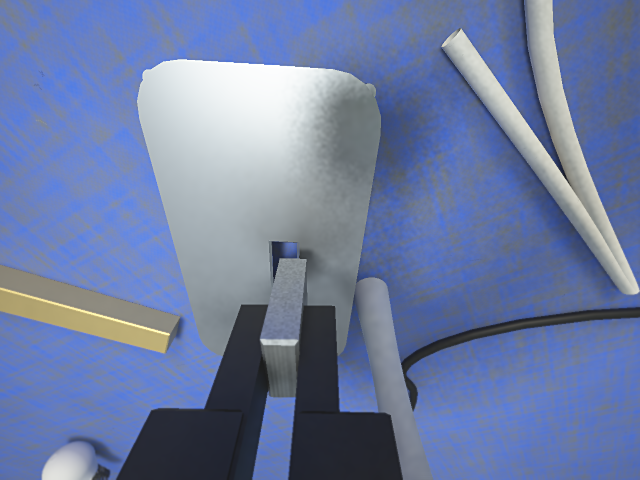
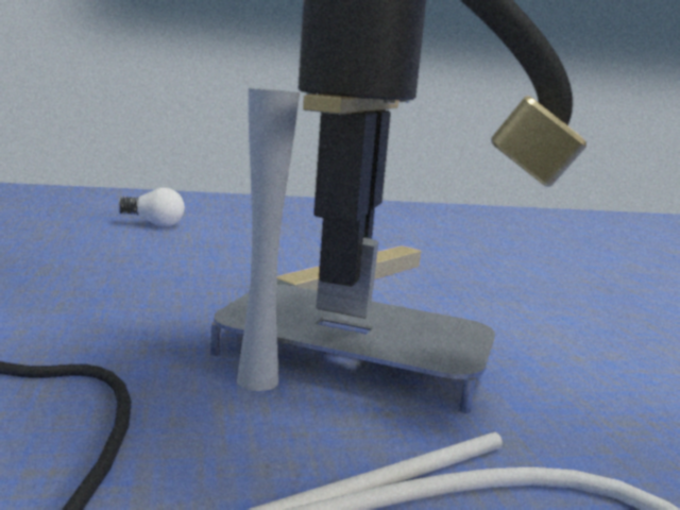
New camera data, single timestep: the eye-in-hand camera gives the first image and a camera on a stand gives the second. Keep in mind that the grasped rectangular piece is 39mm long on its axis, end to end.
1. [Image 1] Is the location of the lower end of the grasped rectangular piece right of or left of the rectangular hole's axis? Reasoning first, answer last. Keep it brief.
Leading end at (294, 283), rectangular hole at (284, 269)
Gap along the axis ≈ 9.2 mm
Pushed straight in, it lands at (296, 269)
Its miss has a component of 12.1 px right
Scale that way ≈ 2.32 px/mm
Offset = 12.1 / 2.32 = 5.2 mm
So: Right
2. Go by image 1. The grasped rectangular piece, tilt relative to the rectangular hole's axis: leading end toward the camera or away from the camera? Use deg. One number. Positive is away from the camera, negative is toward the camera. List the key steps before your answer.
If it were straight, the grasped rectangular piece would be seen about 41° from end-on
It's seen about 41° from end-on
Its tail end leans 41 - 41 = 0°
So: 0
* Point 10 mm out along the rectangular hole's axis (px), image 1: (281, 284)
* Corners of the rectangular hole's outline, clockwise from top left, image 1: (271, 242), (296, 244), (296, 292), (273, 291)
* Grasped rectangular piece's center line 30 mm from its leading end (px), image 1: (285, 347)
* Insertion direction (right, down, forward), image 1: [0.01, -0.53, 0.85]
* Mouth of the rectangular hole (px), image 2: (344, 325)
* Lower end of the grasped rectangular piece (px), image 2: (343, 311)
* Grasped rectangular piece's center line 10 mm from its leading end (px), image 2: (345, 292)
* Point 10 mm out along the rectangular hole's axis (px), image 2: (346, 306)
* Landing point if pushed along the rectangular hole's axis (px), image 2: (341, 328)
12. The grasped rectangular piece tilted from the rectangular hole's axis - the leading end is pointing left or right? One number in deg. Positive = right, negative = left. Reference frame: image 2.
-1
